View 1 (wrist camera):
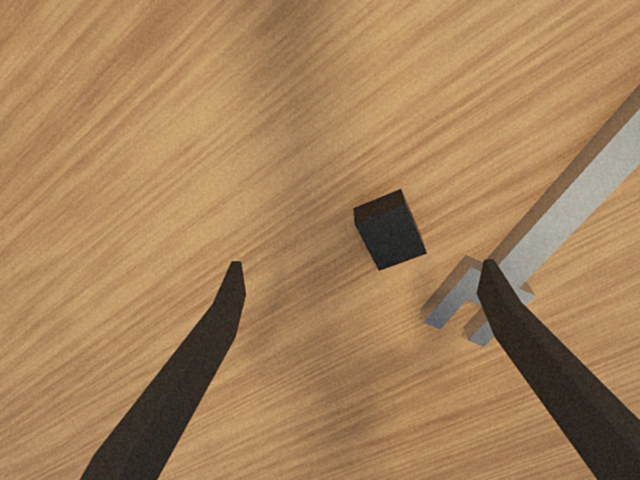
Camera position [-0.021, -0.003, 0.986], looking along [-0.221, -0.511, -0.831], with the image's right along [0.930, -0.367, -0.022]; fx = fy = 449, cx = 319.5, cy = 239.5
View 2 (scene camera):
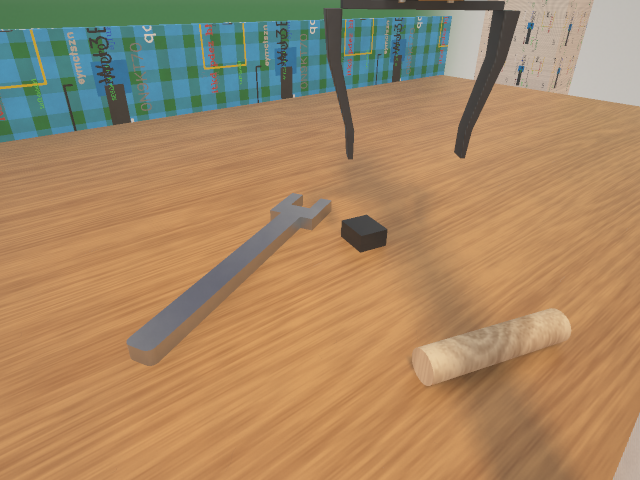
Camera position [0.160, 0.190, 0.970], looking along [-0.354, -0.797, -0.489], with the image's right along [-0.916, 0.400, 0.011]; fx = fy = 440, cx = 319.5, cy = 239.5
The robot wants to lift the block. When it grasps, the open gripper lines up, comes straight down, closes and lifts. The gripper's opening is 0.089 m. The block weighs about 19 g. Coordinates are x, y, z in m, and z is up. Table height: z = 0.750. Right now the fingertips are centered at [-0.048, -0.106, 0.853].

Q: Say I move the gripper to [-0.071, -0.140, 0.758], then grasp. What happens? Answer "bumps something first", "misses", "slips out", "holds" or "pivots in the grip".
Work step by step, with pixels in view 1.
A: Open fingertips: [262, 230] and [409, 229]
Their height above the table: 0.008 m
Way in: a finger hits the block at [412, 251].
Answer: bumps something first

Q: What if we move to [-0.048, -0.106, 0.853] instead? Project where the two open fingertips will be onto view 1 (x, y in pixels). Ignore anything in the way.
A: [244, 278] and [479, 277]

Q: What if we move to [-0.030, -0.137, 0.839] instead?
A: [319, 298] and [527, 297]

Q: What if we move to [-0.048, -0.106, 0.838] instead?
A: [251, 255] and [470, 254]

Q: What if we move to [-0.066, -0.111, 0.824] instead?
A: [224, 256] and [423, 255]

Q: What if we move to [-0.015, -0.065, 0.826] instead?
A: [287, 125] and [532, 121]

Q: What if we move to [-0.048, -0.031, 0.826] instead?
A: [158, 70] and [417, 65]

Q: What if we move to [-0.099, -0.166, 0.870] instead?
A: [196, 431] and [398, 432]
